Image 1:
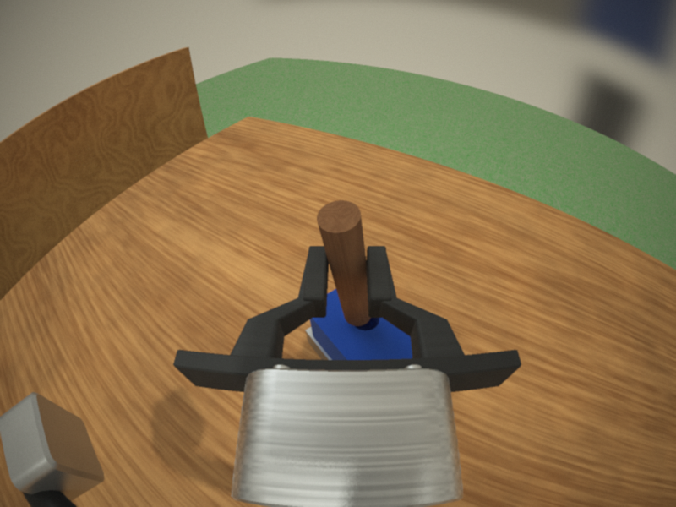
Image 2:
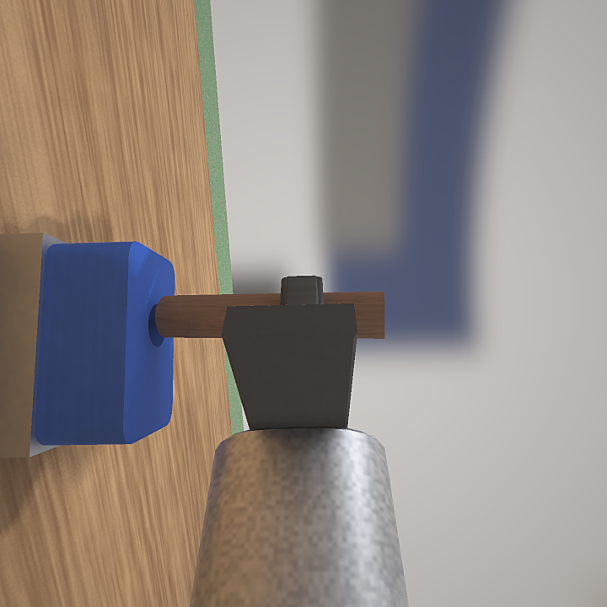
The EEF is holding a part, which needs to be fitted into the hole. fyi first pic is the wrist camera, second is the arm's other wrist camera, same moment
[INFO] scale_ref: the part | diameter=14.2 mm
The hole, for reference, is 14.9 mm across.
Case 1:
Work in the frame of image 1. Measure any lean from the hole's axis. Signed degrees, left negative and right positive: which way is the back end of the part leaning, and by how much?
-6°
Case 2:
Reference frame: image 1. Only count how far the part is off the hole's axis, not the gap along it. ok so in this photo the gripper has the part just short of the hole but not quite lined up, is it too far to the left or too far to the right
too far to the left
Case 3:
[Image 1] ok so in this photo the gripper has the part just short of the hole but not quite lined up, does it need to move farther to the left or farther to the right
farther to the right
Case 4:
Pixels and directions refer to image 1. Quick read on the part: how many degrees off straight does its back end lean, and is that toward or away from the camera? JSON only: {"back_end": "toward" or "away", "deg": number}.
{"back_end": "toward", "deg": 8}
